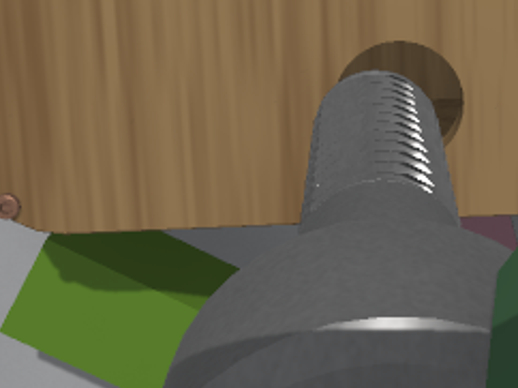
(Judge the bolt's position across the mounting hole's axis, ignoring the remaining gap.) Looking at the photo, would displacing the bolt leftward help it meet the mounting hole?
No
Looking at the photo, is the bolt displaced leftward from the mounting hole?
Yes
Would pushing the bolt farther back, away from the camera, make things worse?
Yes
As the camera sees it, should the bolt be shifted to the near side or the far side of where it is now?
the near side
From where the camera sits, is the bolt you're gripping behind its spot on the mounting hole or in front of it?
Behind
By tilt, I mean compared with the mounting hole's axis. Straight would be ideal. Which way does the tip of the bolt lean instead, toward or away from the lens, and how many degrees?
Toward the lens, 2°
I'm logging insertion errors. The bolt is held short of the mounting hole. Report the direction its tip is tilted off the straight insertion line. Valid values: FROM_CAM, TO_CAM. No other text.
TO_CAM
